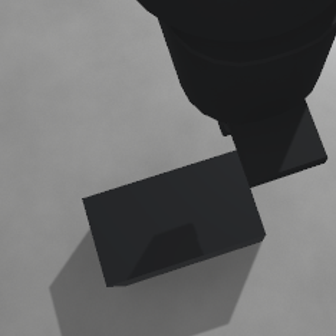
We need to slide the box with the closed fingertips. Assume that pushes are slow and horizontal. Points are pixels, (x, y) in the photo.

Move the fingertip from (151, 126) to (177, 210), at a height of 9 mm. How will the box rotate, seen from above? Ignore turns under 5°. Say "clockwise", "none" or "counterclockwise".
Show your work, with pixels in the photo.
In the photo, it goes mostly down.
The center of mass is at (178, 221).
The push's line passes through the center of mass.
Pushing down, through the center of mass, slides it with almost no turn.
Answer: none
